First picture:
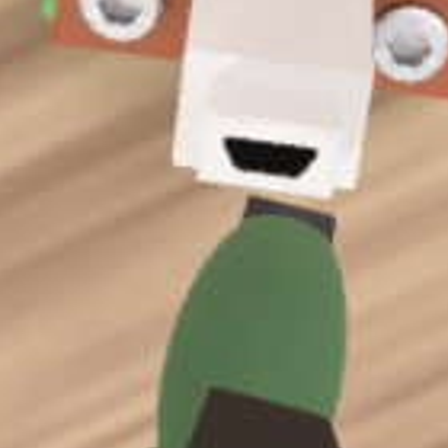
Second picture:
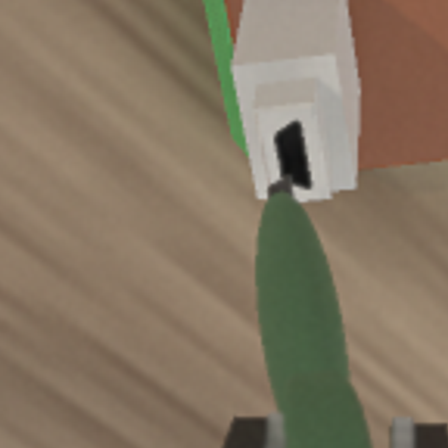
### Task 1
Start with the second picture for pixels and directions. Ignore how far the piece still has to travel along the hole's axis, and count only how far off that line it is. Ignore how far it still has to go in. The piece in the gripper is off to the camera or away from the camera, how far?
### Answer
Away from the camera, 2 mm.

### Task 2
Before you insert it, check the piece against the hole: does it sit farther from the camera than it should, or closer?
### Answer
Farther

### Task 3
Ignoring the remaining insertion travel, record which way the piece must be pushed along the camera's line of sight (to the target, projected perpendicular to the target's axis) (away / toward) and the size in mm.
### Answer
Toward, 2 mm

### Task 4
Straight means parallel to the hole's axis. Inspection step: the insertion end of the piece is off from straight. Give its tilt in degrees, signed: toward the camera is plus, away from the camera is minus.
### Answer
-7°

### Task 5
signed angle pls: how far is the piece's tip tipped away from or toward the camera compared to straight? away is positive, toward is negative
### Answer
+7°

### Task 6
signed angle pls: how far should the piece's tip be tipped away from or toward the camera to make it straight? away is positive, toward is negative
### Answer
-7°

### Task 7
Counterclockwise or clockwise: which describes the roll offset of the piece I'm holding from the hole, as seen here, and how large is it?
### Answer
Clockwise, 5°.

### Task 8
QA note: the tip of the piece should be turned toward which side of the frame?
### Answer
Right
